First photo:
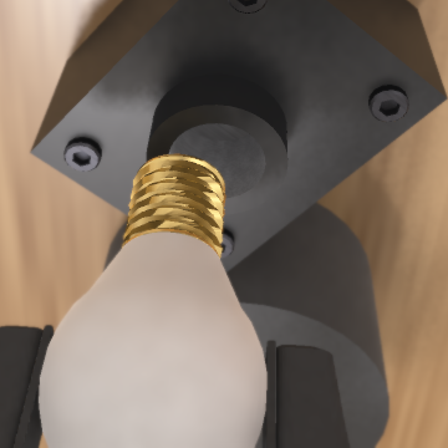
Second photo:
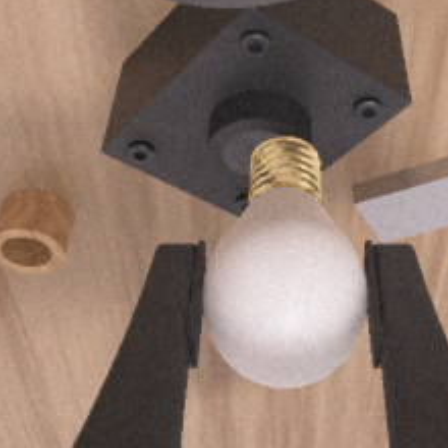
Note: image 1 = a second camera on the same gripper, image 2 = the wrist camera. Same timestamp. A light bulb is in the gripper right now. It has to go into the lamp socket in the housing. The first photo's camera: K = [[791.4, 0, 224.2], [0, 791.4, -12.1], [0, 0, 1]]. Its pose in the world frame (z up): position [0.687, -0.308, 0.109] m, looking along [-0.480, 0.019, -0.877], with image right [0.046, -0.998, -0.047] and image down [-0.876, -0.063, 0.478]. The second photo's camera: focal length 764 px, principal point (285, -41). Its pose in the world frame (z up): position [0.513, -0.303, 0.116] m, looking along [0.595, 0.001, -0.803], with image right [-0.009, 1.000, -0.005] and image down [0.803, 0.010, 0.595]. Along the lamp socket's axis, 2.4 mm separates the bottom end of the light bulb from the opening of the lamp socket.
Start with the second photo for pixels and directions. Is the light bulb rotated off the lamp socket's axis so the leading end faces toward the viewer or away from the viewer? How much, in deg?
8° away
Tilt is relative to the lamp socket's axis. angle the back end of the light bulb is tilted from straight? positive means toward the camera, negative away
+8°
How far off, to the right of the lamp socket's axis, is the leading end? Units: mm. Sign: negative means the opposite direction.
4.4
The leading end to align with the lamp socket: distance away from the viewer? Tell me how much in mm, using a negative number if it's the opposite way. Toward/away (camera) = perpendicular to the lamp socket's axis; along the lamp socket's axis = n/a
1.8
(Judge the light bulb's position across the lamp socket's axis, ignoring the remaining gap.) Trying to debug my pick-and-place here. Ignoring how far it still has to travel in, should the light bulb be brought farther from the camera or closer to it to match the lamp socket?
Farther
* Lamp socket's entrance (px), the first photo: (216, 162)
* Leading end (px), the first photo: (180, 182)
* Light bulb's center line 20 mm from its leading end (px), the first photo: (161, 329)
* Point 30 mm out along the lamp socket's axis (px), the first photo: (199, 371)
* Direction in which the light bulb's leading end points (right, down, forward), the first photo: [0.06, -0.59, 0.80]
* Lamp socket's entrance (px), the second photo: (259, 155)
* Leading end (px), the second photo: (285, 160)
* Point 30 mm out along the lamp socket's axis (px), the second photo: (252, 325)
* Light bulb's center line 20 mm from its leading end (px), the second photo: (285, 258)
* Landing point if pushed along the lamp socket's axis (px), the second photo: (285, 149)
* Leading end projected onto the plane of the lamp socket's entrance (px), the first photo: (182, 169)
